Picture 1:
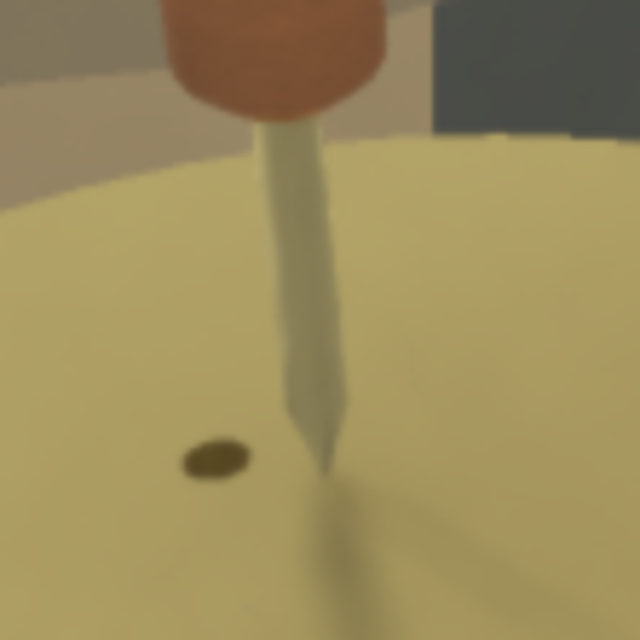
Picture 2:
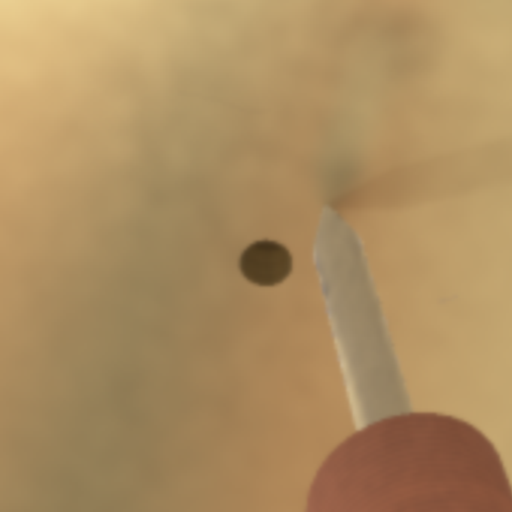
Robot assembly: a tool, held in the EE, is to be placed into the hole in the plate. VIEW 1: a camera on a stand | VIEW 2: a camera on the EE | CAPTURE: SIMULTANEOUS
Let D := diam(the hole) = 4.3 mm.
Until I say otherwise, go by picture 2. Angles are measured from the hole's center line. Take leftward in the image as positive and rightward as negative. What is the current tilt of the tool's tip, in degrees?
9°
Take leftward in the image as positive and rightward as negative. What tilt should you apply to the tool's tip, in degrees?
-9°
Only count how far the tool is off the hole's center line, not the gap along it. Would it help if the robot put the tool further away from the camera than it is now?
Yes
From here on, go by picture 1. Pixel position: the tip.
x=324, y=470
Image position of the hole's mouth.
x=216, y=460
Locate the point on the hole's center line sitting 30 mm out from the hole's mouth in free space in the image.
x=132, y=18
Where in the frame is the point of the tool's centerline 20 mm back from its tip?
x=296, y=211
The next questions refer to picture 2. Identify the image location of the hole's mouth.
x=266, y=263
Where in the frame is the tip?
x=326, y=208
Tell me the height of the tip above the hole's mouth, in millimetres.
0.2
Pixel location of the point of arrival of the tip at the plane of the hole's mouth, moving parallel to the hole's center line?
x=326, y=206
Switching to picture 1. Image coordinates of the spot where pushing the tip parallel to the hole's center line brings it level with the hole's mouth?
x=324, y=472
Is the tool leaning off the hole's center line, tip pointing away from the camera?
Yes
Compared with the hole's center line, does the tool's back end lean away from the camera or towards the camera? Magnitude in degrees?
9° towards
